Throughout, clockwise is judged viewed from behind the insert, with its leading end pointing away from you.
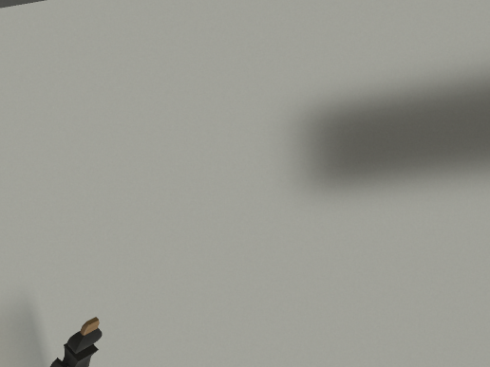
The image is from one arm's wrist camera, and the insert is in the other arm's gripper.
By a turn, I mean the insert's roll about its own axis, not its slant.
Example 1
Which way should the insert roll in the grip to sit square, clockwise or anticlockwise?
Clockwise
